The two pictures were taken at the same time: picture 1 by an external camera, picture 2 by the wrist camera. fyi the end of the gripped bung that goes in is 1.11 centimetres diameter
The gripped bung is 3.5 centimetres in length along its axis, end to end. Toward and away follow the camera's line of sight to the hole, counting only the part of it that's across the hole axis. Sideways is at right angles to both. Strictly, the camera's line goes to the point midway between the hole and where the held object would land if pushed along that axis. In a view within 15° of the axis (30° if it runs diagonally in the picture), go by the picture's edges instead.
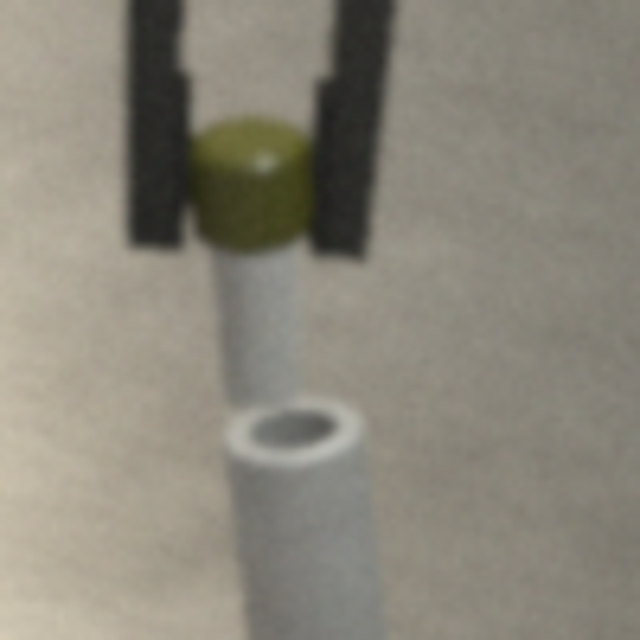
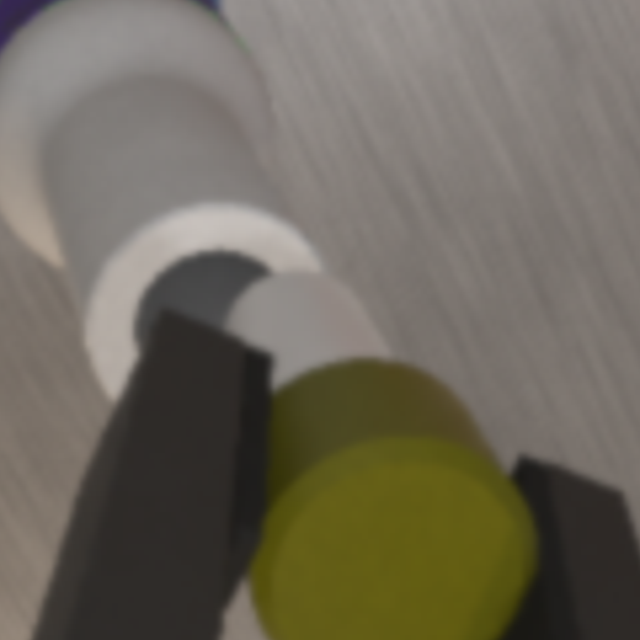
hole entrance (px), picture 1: (293, 429)
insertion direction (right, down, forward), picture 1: [0.07, 0.87, 0.48]
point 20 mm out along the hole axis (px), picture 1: (276, 290)
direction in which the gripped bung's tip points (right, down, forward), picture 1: [0.01, 0.88, 0.48]
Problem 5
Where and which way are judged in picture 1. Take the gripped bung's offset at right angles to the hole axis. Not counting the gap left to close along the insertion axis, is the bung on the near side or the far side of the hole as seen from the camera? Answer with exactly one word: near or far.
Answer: near
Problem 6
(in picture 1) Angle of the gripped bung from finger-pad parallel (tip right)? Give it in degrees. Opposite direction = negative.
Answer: +7
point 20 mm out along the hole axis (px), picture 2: (267, 442)
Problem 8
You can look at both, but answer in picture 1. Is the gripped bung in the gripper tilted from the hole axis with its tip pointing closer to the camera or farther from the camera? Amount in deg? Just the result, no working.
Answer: 0 degrees
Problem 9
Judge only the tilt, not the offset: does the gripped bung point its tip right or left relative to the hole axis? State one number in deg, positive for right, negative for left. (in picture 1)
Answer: -3
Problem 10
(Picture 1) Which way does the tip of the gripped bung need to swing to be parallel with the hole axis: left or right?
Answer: right
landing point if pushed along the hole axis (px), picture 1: (268, 444)
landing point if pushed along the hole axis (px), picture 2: (274, 299)
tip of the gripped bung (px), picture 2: (295, 337)
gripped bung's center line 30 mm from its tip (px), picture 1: (249, 178)
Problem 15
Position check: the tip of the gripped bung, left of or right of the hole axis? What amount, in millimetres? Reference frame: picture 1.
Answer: left, 3.4 mm
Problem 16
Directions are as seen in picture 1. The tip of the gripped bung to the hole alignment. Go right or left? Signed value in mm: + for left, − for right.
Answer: -3.4
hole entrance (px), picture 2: (214, 325)
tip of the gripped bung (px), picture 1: (262, 392)
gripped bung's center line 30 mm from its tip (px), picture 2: (378, 532)
